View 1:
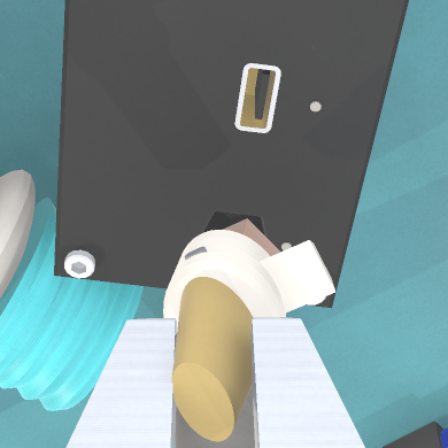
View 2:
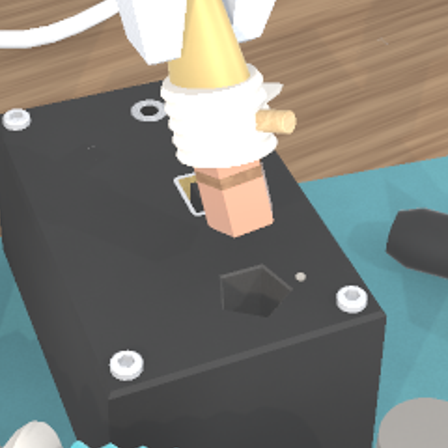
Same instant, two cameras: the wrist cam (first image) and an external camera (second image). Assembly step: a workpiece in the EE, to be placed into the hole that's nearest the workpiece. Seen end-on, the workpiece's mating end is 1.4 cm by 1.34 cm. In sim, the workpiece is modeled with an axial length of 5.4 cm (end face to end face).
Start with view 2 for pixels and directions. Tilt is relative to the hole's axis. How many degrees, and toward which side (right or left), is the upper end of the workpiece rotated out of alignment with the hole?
14° to the left
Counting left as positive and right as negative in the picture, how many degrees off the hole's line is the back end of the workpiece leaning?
14°
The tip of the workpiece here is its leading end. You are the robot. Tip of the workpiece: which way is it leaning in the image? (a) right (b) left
a
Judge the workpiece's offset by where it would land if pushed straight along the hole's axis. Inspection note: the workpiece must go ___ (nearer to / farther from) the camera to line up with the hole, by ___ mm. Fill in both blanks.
Nearer to, 7 mm
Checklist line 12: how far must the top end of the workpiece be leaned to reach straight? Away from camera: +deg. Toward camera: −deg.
-14°
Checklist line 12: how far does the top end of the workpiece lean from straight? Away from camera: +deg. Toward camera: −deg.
14°
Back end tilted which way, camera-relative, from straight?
Away from the camera.
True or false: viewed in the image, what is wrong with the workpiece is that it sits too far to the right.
False
